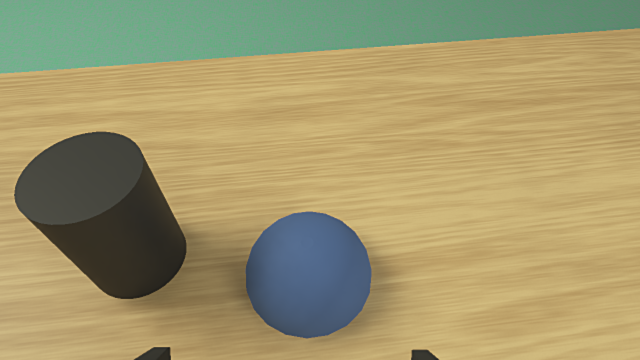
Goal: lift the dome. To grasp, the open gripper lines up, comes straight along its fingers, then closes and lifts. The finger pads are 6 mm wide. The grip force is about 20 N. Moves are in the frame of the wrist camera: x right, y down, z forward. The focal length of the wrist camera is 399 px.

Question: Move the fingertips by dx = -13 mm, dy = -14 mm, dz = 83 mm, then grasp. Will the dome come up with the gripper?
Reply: No

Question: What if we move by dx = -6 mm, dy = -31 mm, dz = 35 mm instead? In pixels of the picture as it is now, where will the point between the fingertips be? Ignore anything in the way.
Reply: [282, 243]

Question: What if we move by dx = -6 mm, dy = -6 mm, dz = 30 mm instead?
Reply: [281, 305]

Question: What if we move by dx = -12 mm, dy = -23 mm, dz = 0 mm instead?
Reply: [253, 285]

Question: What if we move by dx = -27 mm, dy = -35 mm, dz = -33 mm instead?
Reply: [167, 272]
